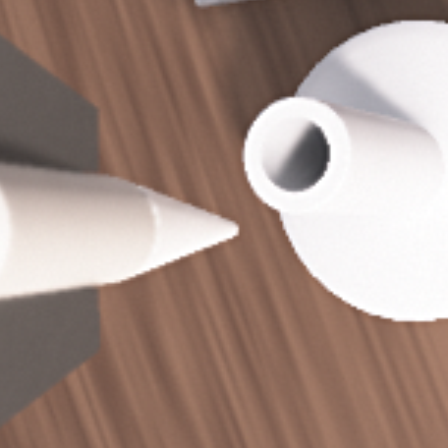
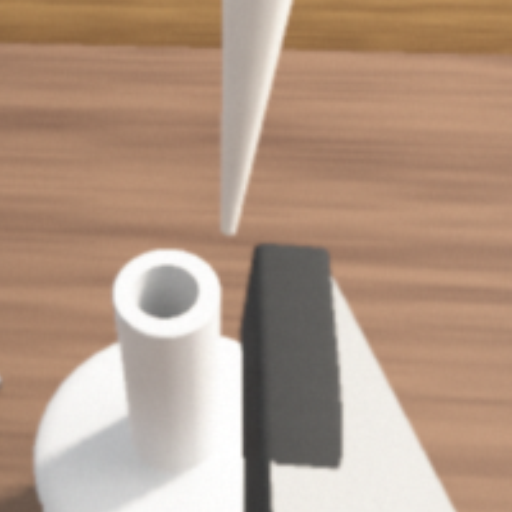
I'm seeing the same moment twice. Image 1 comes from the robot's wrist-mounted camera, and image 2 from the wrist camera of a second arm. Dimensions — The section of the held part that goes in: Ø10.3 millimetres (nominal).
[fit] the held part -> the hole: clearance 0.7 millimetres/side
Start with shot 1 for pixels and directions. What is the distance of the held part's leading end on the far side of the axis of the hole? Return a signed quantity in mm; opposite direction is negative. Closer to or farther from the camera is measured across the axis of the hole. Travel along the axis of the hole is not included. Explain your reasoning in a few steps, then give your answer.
Shot 1: tip at x=230, y=229, hole at x=295, y=154
Shot 2: tip at x=228, y=230, hole at x=165, y=291
Let g be the gap along the axis, d the offset away from shot 1's camera, and s the offset downward in shot 1
s ≈ 11.4 mm
In shot 1 it looks 7.5 mm out along the axis: 0.41 g + 0.91 d - 0.07 s = 7.5
In shot 2 it looks 8.5 mm out along the axis: 0.58 g - 0.68 d - 0.45 s = 8.5
Solving: g = 22.4 mm, d = -1.0 mm
=> -1.0
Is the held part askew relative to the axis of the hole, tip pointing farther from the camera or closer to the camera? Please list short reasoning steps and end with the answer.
If it were straight, the held part would be seen about 27° from end-on
It's seen about 14° from end-on
Its rear end leans 27 - 14 = 13° closer to the camera, so its tip points farther from the camera
=> farther
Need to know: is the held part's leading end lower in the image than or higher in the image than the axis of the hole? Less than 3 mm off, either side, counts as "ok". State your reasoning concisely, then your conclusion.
Tip at x=230, y=229, hole at x=295, y=154
Gap along the axis ≈ 22.3 mm
Pushed straight in, it lands at x=295, y=228
Its miss has a component of 73.8 px down in the image
Scale that way ≈ 6.49 px/mm
Offset = 73.8 / 6.49 = 11.4 mm
=> lower
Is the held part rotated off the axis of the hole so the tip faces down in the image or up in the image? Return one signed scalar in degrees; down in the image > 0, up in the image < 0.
1
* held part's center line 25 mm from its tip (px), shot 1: x=178, y=229
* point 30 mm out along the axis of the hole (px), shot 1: x=203, y=143
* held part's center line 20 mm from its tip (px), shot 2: x=241, y=120
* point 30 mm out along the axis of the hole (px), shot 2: x=158, y=173
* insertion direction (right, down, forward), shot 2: [0.05, 0.61, 0.79]
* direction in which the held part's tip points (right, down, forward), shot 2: [-0.05, 0.75, 0.66]
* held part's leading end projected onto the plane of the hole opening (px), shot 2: x=227, y=314
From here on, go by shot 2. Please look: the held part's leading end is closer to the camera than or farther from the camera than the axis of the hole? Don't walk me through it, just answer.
closer
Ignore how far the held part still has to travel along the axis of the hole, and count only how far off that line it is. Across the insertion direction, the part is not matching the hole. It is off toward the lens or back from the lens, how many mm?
Toward the lens, 5.1 mm.
